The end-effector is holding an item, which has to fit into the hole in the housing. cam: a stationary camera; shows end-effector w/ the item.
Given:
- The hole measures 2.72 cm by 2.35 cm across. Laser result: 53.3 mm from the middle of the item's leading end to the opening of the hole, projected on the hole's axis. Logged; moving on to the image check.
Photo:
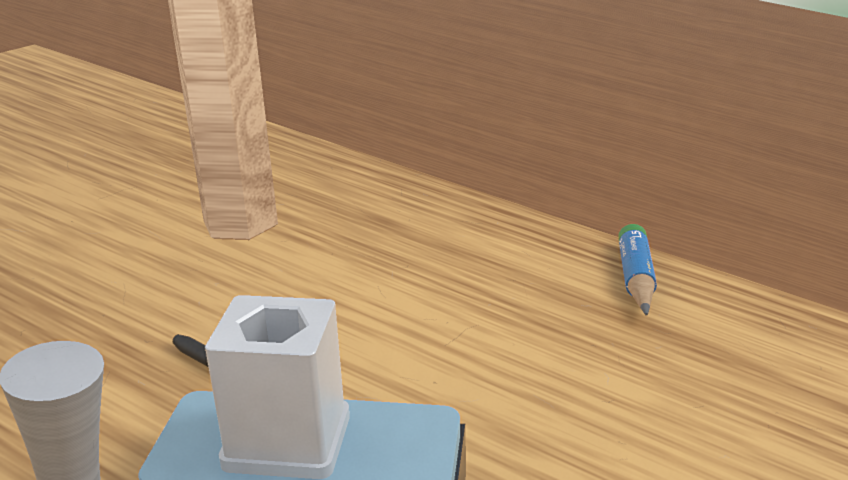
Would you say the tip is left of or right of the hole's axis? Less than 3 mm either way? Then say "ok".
left

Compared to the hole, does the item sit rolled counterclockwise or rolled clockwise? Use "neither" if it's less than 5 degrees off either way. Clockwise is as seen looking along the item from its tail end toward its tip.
neither

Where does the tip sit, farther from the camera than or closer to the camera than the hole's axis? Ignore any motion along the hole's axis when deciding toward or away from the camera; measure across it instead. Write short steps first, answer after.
Tip at (241, 225), hole at (272, 323)
Gap along the axis ≈ 53.3 mm
Pushed straight in, it lands at (259, 354)
Its miss has a component of 29.0 px closer to the camera
Scale that way ≈ 1.48 px/mm
Offset = 29.0 / 1.48 = 19.6 mm
So: closer

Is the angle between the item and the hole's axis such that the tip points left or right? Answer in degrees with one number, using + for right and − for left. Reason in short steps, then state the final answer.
Tip at (241, 225)
50 mm back along its center line: (221, 83)
If it were straight, that would be at (221, 83)
The difference has a component of 0.0 px left
At about 3.28 px/mm, that's 0.0 / 3.28 = 0.0 mm
Its tail end leans asin(0.0 / 50) = 0° that way
So: 0

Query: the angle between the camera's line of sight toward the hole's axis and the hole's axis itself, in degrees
57

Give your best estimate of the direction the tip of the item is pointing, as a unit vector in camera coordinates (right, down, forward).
[0.03, 0.88, 0.47]

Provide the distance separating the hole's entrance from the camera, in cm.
34.9 cm

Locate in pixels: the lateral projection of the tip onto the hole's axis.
(256, 199)

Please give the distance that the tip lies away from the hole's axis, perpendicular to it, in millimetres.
20.6
